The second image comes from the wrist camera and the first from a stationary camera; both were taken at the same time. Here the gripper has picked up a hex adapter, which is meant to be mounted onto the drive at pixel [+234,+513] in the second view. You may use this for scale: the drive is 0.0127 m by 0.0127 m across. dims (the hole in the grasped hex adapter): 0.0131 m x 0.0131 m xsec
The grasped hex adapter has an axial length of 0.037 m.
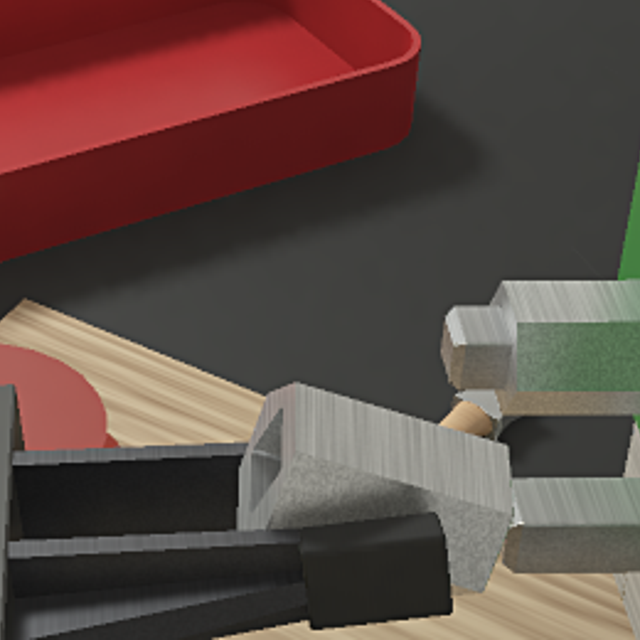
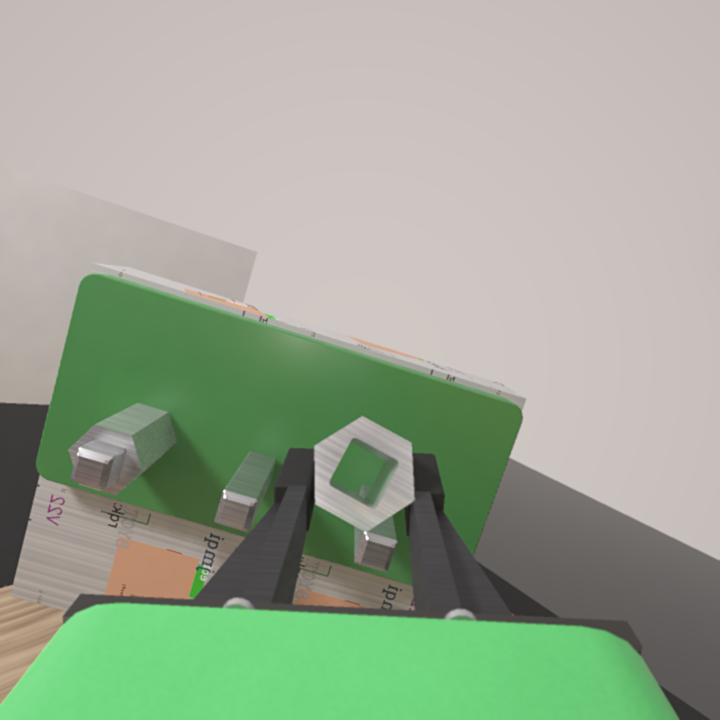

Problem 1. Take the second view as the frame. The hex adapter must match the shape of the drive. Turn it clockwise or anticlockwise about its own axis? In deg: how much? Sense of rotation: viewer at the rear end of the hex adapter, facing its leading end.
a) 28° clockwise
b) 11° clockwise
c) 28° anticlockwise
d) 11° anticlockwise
d

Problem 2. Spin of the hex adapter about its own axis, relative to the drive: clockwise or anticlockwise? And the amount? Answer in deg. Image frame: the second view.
clockwise, 11°

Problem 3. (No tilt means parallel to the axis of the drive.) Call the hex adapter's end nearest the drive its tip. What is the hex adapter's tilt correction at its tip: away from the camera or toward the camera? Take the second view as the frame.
The tip needs 18° toward the camera.

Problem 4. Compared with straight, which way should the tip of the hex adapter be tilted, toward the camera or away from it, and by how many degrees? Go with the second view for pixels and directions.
Toward the camera, 18°

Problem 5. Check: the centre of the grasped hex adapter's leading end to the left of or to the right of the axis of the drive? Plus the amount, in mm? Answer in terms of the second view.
right, 34.4 mm

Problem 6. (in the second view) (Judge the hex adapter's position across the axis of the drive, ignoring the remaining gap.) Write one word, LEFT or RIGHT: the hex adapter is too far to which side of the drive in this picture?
RIGHT

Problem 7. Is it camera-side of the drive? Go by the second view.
Yes.

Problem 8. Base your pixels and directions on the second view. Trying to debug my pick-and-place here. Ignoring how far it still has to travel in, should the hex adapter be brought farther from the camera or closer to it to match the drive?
Farther
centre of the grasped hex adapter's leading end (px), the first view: (478, 522)
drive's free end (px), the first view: (500, 525)
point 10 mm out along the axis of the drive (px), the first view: (446, 526)
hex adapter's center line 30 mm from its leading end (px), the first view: (307, 471)
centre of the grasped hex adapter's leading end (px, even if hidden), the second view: (357, 469)
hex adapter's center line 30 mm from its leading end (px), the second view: (362, 472)
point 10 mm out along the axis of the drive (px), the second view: (227, 526)
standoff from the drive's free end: 14.9 mm
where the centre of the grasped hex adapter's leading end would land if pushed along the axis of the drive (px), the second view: (356, 454)
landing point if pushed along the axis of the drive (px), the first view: (570, 521)
